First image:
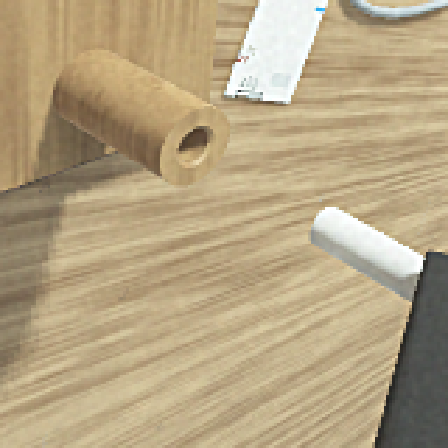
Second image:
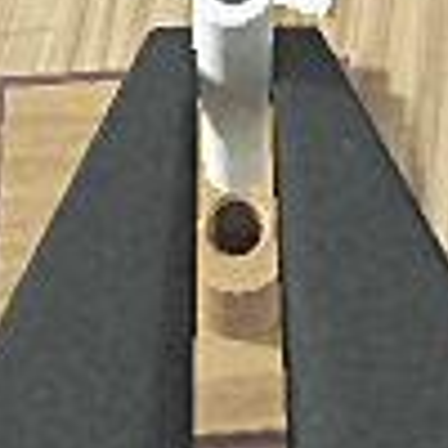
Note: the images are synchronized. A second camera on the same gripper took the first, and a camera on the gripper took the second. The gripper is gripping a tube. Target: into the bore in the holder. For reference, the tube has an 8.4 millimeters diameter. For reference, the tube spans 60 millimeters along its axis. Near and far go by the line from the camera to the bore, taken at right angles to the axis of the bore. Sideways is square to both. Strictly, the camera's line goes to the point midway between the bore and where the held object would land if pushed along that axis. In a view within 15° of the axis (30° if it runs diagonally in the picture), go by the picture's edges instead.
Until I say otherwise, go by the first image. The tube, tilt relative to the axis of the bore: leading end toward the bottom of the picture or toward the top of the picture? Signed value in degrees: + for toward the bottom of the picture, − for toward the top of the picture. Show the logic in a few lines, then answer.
Leading end at [323, 225]
20 mm back along its center line: [400, 270]
If it were straight, that would be at [400, 270]
The difference has a component of 0.0 px toward the top of the picture
At about 5.41 px/mm, that's 0.0 / 5.41 = 0.0 mm
Its back end leans asin(0.0 / 20) = 0° that way
So: 0

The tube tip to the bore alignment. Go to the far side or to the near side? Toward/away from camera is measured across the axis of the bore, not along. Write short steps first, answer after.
The first image: leading end at [323, 225], bore at [196, 146]
The second image: leading end at [235, 162], bore at [237, 226]
Let g be the gap along the axis, d the offset away from the first image's camera, and s the offset downward in the first image
s ≈ 1.0 mm
In the first image it looks 30.1 mm out along the axis: 0.76 g + 0.65 d = 30.1
In the second image it looks 0.0 mm across the axis (right is positive): 0.62 d + 0.78 s = 0.0
Solving: g = 40.7 mm, d = -1.3 mm
So: Far side

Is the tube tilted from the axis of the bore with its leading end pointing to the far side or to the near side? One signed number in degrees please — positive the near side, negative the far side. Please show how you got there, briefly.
If it were straight, the tube would be seen about 60° from end-on
It's seen about 60° from end-on
Its back end leans 60 - 60 = 0°
So: 0
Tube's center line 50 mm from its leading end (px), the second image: [233, 20]
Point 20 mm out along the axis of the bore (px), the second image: [236, 191]
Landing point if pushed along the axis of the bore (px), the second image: [237, 237]
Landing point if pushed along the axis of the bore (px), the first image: [190, 148]
